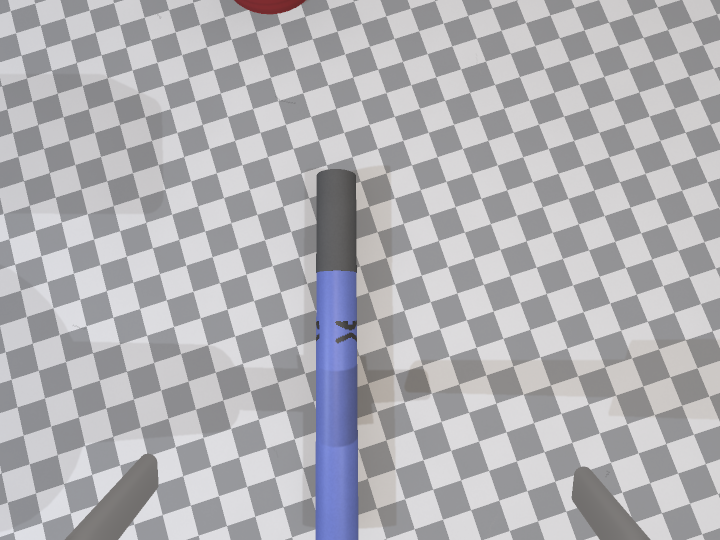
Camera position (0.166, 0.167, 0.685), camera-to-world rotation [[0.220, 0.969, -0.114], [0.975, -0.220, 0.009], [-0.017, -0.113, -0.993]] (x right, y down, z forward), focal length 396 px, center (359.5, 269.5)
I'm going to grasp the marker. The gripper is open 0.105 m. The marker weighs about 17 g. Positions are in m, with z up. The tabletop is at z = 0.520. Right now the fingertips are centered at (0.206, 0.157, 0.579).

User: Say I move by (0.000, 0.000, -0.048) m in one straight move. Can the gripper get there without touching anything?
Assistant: Yes

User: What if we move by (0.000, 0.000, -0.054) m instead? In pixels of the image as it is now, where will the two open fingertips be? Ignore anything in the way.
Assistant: (231, 416) and (499, 424)
